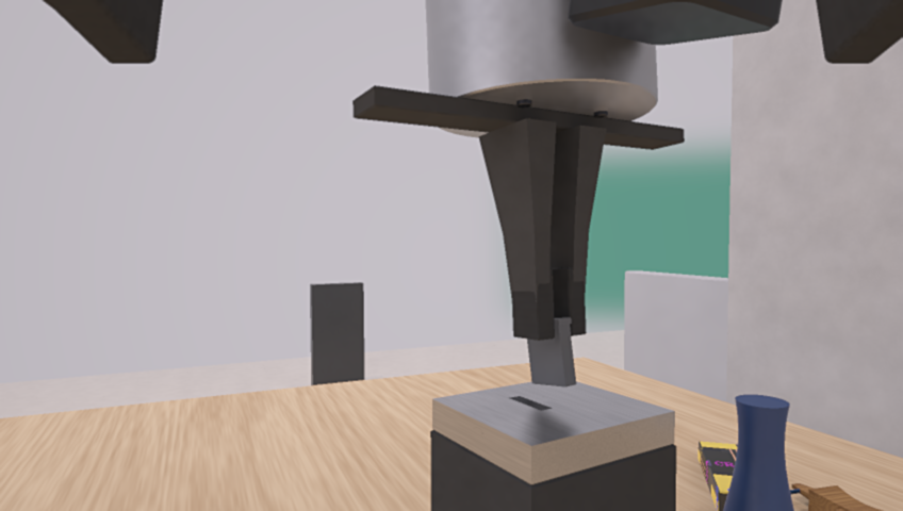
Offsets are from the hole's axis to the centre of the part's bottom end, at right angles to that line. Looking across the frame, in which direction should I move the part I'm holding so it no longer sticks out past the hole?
To the left.
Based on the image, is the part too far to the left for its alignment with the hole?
No
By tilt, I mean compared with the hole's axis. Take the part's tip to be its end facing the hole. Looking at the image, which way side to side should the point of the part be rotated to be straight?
Left
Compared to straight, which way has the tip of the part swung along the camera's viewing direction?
Toward the camera
